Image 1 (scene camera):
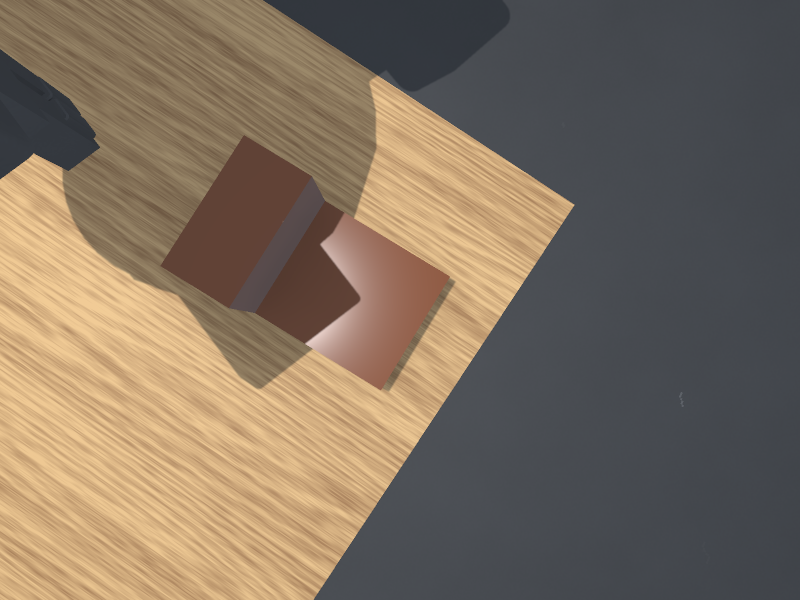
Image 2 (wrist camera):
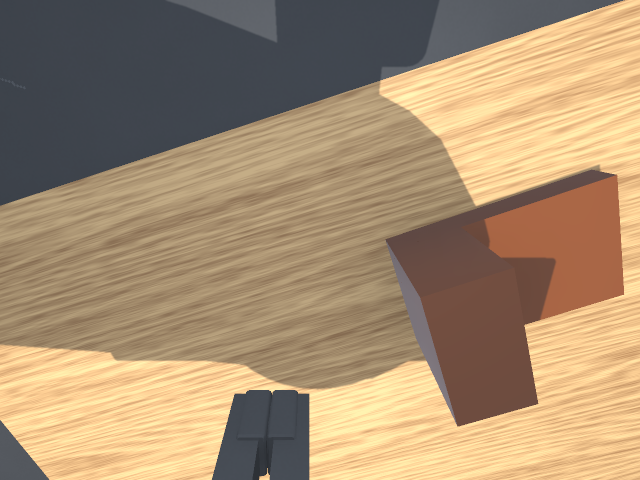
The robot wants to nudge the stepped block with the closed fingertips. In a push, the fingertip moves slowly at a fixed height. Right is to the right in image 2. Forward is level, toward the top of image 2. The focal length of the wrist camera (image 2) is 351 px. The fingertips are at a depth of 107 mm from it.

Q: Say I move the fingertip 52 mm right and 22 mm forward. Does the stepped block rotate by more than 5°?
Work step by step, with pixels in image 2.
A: The push goes from (272, 408) to (450, 344).
In image 2, it goes mostly right.
The center of mass is at (483, 291). Projected to the push's height, it's at (515, 323).
The push's line passes through the center of mass.
Pushing right, through the center of mass, slides it with almost no turn.
Answer: No
